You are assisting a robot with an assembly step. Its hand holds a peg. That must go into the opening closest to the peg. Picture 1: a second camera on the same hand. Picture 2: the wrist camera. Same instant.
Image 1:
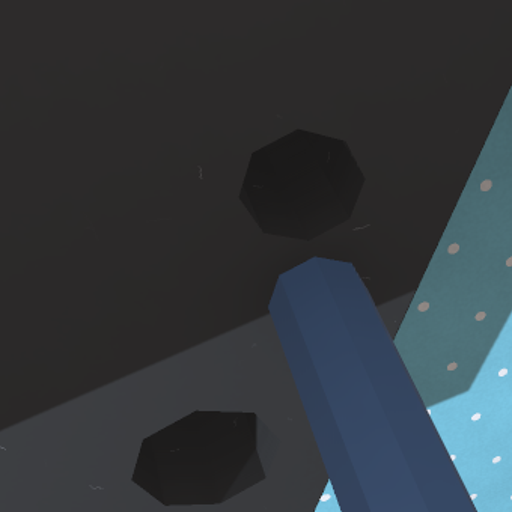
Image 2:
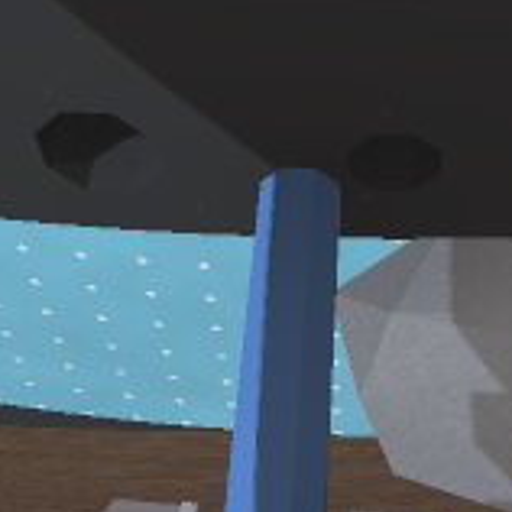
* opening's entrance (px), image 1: (303, 187)
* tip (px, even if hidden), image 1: (317, 294)
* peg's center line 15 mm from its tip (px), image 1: (358, 391)
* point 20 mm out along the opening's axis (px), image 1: (372, 321)
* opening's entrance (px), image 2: (394, 163)
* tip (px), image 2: (301, 189)
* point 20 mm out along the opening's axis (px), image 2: (392, 304)
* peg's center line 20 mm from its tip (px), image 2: (290, 324)
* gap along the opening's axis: 0.3 mm
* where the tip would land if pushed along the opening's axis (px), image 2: (301, 187)
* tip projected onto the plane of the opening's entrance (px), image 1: (316, 293)
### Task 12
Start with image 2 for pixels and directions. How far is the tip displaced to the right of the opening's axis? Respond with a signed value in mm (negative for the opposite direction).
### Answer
-10.9
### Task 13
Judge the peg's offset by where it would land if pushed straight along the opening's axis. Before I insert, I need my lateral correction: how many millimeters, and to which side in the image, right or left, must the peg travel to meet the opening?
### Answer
10.9 mm, right
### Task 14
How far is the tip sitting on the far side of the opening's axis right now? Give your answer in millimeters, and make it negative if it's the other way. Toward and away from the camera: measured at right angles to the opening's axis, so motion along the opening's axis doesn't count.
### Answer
5.8
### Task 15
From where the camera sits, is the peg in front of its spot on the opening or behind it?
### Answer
behind
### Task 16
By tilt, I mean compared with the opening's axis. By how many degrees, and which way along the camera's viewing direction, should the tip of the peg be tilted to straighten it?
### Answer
2° toward the camera
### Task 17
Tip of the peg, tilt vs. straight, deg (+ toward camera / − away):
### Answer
-2°
